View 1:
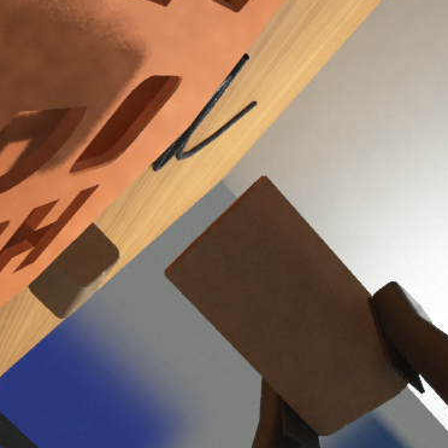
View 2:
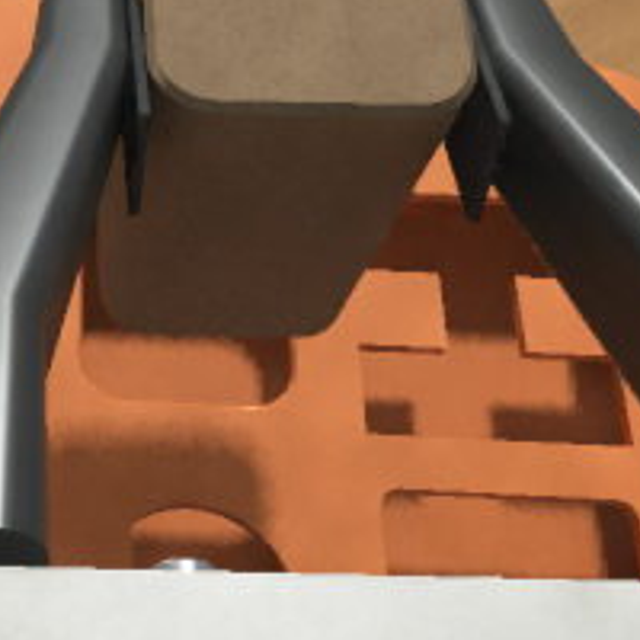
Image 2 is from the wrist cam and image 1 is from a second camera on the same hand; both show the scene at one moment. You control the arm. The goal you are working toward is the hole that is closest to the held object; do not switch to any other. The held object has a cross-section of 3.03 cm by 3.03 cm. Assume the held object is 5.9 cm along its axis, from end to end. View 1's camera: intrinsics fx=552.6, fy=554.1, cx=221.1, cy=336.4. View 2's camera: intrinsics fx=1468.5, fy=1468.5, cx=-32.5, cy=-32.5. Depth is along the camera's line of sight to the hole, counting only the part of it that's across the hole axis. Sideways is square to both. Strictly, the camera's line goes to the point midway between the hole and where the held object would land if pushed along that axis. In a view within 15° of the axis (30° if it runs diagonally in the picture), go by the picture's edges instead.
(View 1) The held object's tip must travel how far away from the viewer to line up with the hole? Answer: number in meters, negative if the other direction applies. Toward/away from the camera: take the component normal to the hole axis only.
0.0013
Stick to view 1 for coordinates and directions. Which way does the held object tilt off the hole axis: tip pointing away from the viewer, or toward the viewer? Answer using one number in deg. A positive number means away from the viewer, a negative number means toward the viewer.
-1.5
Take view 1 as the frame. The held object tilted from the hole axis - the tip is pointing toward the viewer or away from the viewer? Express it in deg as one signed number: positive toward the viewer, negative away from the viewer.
1.5
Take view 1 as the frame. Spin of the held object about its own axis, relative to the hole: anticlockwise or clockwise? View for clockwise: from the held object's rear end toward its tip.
anticlockwise
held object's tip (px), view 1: [214, 222]
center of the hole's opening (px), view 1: [127, 125]
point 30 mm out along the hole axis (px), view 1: [211, 216]
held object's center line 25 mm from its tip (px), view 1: [280, 293]
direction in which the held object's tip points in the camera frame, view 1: [-0.69, -0.71, -0.17]
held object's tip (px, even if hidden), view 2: [214, 224]
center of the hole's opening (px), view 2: [185, 298]
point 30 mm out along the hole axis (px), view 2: [212, 219]
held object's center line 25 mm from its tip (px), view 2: [245, 135]
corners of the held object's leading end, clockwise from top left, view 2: [100, 122], [313, 127], [338, 335], [106, 329]
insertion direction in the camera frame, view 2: [0.01, 0.53, 0.85]
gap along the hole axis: 0.0315 m
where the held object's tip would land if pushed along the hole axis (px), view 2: [185, 307]
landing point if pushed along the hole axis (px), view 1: [125, 125]
